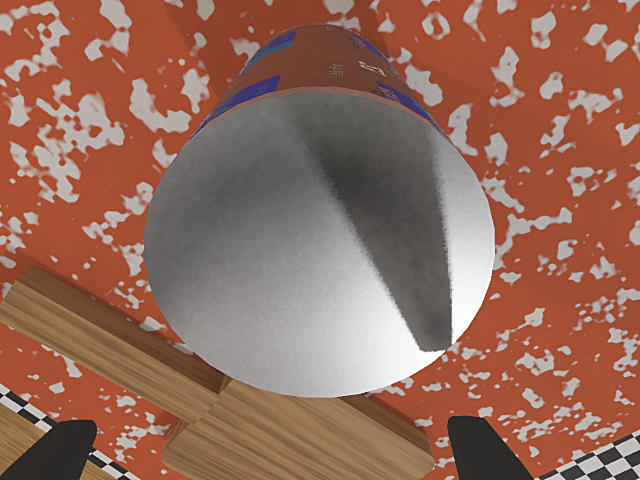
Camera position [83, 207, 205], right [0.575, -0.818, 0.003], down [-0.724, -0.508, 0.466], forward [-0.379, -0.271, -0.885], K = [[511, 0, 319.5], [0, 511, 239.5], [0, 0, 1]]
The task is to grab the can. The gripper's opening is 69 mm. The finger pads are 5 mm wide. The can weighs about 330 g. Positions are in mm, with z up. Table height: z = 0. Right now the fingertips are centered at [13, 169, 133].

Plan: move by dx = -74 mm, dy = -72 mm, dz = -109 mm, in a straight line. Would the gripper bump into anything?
Yes.

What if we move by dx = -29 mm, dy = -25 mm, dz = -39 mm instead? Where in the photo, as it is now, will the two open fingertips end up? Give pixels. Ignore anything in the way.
[185, 416] and [416, 414]

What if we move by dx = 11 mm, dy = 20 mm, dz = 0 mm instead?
[14, 343] and [402, 339]

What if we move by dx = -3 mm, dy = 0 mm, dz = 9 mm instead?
[69, 477] and [447, 473]
